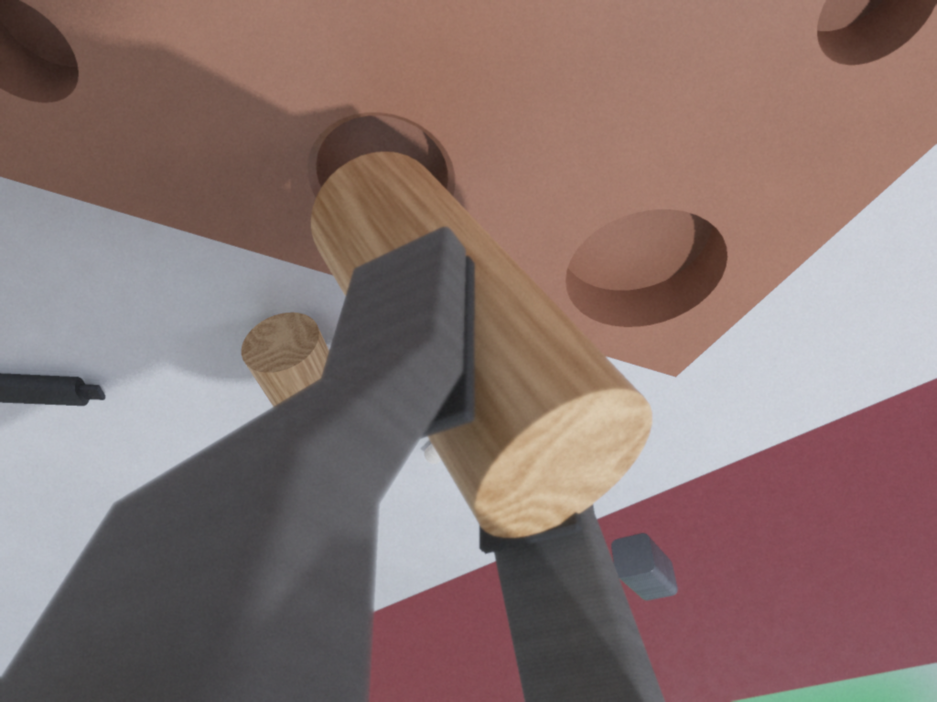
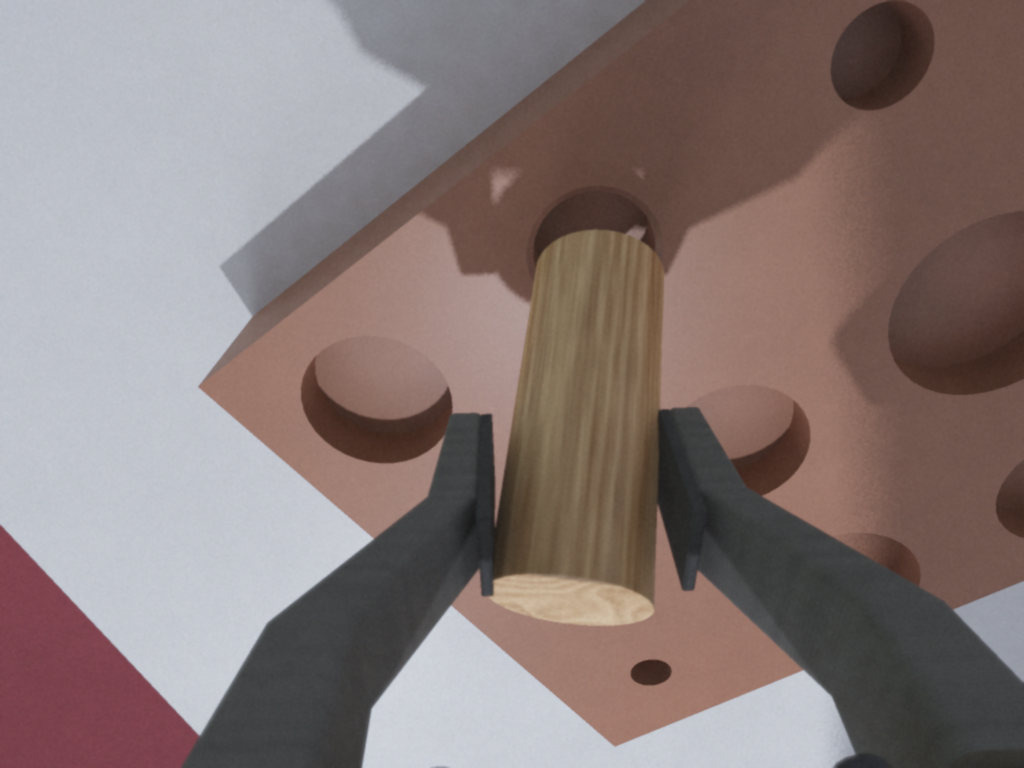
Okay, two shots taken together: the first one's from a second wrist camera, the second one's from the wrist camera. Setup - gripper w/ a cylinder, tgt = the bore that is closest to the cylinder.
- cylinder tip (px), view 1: (377, 217)
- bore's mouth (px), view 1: (382, 180)
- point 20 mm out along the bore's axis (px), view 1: (373, 244)
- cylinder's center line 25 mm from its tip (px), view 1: (431, 287)
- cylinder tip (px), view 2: (599, 276)
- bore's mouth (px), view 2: (594, 254)
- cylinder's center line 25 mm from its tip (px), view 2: (589, 377)
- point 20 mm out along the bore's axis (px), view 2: (602, 291)
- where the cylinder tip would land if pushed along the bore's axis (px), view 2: (594, 255)
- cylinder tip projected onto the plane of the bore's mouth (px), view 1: (382, 180)
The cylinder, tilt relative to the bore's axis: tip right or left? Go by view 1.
left
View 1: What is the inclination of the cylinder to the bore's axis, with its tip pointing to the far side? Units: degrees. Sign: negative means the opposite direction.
13
